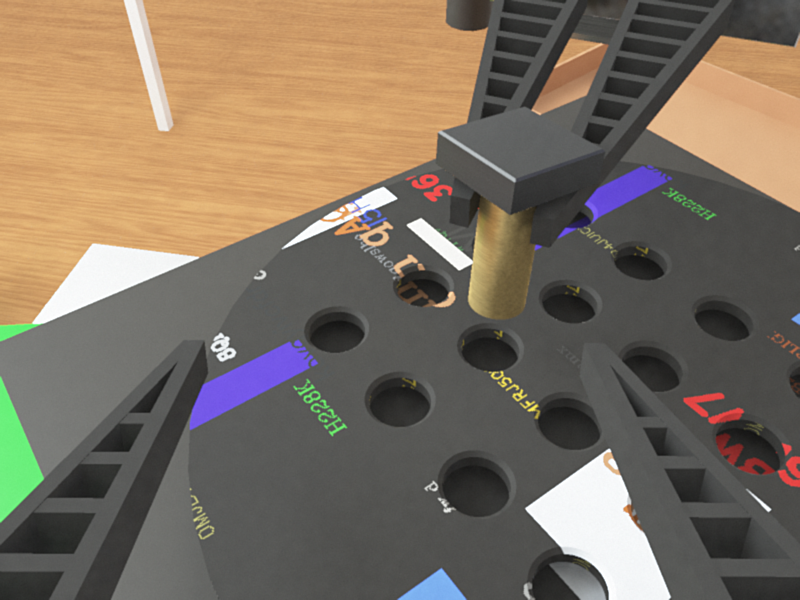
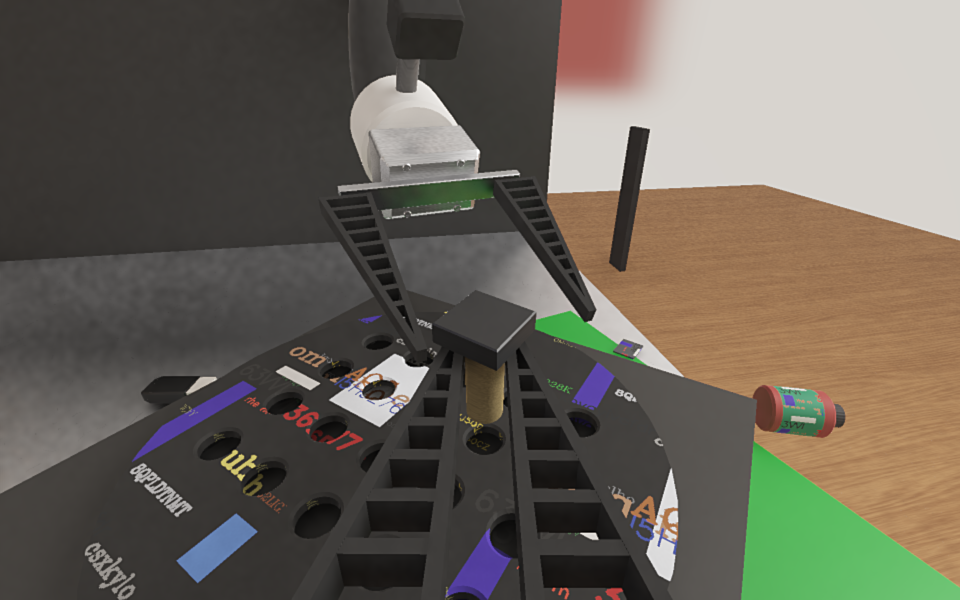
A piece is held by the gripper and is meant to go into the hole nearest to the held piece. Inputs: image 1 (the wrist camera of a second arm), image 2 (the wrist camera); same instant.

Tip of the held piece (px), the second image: x=484, y=409
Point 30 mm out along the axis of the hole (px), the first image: x=500, y=261
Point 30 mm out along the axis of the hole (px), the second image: x=484, y=379
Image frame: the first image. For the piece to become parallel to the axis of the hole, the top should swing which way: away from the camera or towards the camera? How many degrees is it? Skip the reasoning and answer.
6 degrees towards
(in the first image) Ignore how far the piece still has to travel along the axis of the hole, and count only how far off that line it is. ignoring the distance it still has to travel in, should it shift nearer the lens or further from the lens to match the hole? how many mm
nearer the lens, 0.9 mm
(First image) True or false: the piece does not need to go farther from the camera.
True
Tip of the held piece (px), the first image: x=496, y=301
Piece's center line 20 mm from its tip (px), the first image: x=506, y=234
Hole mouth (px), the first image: x=490, y=346
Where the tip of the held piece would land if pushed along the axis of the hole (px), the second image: x=484, y=439
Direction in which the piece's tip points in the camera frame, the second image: [-0.01, 0.83, 0.55]
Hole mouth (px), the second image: x=484, y=438
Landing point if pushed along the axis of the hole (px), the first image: x=491, y=344
